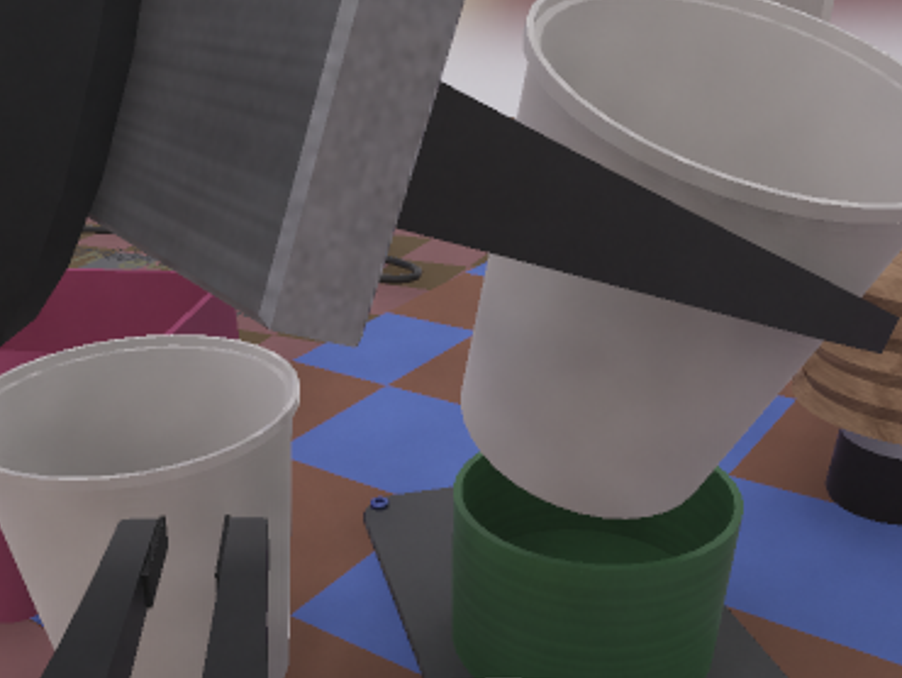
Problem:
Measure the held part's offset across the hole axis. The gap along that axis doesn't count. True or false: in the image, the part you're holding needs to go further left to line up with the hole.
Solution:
False
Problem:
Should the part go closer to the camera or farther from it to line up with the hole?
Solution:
Farther
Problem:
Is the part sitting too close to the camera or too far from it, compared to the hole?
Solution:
Too close
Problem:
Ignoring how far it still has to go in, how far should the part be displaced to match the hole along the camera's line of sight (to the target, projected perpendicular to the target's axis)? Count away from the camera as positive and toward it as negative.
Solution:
+3 mm
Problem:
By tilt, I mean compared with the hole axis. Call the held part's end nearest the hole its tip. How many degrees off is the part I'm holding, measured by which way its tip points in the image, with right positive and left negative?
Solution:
-16°
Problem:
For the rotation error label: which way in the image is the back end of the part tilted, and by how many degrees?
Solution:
Right, 16°
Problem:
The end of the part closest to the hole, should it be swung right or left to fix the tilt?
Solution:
It should be swung right.
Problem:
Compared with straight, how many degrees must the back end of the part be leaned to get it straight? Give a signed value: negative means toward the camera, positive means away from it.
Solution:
+14°
